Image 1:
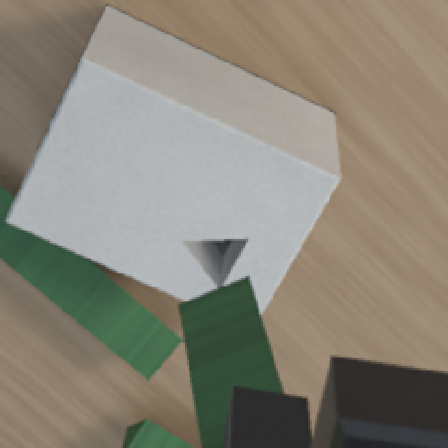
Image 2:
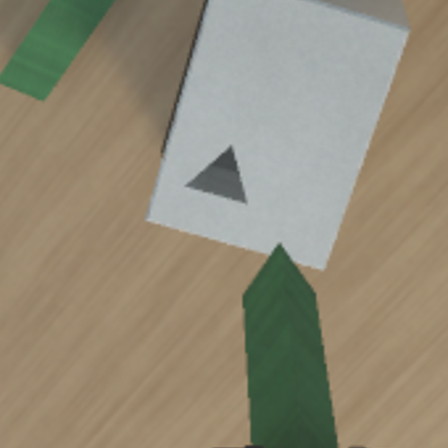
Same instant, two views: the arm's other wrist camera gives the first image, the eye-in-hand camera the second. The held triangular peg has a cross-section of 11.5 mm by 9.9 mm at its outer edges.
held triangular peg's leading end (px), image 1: (221, 307)
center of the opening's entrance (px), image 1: (217, 257)
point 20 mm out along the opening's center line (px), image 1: (210, 315)
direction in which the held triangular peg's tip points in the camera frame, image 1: [-0.13, -0.30, 0.94]
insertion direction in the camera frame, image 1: [0.03, -0.36, 0.93]
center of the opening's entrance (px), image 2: (221, 178)
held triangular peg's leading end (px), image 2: (279, 276)
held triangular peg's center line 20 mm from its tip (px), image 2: (288, 362)
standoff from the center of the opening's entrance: 3.6 cm
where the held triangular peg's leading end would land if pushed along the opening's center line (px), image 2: (283, 183)
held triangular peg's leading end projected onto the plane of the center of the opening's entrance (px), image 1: (231, 201)
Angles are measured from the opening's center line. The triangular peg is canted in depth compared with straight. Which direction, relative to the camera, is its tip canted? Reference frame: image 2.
Toward the camera
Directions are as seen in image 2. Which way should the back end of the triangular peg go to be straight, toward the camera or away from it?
Toward the camera, by 7.9°.
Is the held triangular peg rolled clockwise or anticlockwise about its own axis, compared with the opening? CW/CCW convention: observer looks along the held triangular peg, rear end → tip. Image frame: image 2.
anticlockwise
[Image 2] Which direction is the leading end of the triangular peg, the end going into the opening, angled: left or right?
left
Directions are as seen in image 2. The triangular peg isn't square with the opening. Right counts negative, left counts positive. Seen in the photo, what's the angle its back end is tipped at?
-5.8°
